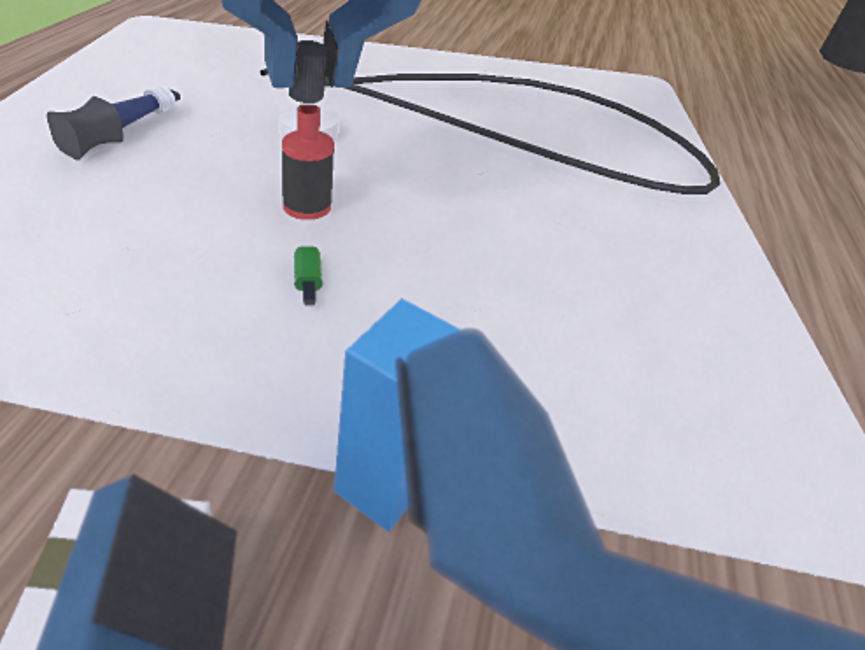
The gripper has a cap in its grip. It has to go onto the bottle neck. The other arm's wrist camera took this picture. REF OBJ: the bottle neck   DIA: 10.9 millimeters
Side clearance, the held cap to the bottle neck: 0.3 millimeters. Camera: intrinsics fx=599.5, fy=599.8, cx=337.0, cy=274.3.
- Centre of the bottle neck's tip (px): (308, 108)
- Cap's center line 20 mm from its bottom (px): (310, 51)
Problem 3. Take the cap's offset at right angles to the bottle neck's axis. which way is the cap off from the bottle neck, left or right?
left
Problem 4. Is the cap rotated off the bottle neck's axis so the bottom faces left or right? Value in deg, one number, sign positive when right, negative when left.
-4.2
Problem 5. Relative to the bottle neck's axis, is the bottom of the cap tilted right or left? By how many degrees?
Left, 4.2°
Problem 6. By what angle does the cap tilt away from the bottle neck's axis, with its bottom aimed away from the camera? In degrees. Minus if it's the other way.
4.6
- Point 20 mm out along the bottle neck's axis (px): (309, 65)
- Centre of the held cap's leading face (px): (306, 94)
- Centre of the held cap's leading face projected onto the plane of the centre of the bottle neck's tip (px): (305, 106)
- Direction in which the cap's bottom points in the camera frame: [-0.12, 0.71, 0.70]
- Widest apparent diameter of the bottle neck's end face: 24 px
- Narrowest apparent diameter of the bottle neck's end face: 10 px
